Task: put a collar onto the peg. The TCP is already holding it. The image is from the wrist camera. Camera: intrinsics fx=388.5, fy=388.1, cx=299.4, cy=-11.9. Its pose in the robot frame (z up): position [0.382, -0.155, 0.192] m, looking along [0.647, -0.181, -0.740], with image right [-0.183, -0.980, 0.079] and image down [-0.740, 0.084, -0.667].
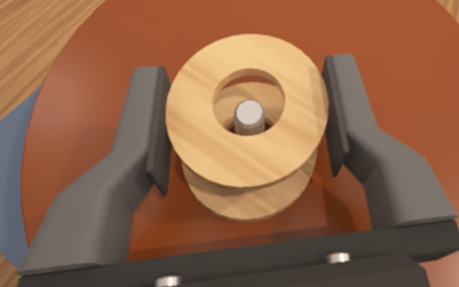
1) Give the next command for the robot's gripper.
It's lined up and straight, so slide it straight on.

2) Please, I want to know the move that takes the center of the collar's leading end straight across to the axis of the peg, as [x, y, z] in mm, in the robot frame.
[-1.1, 0.1, 0.0]

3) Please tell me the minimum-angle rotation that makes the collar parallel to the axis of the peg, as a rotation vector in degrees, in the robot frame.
[0, 0, 0]

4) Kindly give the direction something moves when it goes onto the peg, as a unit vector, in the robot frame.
[0.00, 0.00, -1.00]
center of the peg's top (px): (249, 112)
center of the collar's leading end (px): (249, 106)
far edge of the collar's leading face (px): (246, 42)
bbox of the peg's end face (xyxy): [236, 100, 261, 124]
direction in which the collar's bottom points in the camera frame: [-0.08, 0.66, 0.74]
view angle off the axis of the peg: 24°
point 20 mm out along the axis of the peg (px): (248, 79)
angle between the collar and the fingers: 89°
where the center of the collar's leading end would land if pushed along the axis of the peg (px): (249, 108)
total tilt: 0°
